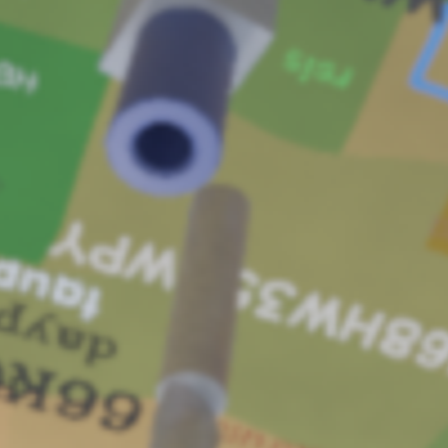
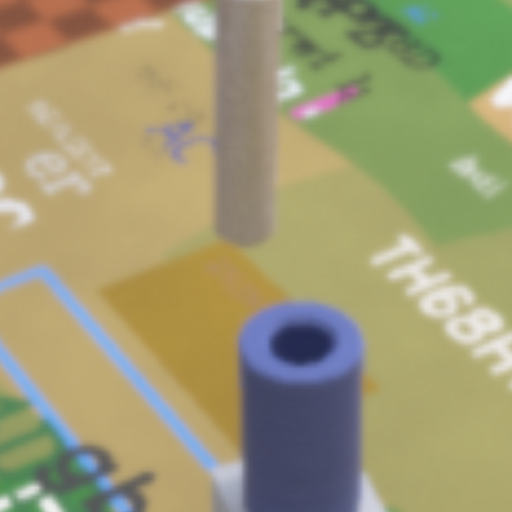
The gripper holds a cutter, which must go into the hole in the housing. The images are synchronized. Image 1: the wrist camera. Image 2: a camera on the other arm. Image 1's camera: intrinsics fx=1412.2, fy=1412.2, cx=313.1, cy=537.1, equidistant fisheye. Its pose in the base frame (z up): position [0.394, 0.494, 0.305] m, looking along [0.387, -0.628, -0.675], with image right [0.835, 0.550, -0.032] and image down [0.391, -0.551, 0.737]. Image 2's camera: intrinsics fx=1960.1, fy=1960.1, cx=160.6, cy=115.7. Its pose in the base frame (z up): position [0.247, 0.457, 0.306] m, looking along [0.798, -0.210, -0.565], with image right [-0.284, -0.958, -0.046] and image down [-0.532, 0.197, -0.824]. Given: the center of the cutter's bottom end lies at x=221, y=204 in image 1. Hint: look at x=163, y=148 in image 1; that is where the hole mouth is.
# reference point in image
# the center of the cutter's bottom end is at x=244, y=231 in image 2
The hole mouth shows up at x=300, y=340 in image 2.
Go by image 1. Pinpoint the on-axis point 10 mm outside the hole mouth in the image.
x=154, y=188
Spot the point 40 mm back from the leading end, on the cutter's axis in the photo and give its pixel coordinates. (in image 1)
x=188, y=419
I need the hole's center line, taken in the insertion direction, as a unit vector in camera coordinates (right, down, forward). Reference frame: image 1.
[0.03, -0.74, 0.68]
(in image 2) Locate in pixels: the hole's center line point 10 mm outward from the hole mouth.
x=300, y=280
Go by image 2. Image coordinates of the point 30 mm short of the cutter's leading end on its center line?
x=248, y=30
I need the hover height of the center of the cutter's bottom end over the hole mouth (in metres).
0.013 m
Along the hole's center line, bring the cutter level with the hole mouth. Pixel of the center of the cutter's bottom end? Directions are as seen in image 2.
x=246, y=310
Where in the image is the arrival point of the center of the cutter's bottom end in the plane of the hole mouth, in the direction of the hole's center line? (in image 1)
x=229, y=151
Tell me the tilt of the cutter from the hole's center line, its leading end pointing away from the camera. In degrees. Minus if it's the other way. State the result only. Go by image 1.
-3
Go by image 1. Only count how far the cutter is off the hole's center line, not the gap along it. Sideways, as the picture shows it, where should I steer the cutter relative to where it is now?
Further left
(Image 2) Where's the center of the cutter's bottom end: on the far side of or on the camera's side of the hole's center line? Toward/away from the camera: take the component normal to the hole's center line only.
Far side
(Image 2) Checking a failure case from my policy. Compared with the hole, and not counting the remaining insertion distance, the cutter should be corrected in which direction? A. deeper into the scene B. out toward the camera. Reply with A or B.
B
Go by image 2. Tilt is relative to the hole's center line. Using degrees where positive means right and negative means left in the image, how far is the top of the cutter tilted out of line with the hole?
2°
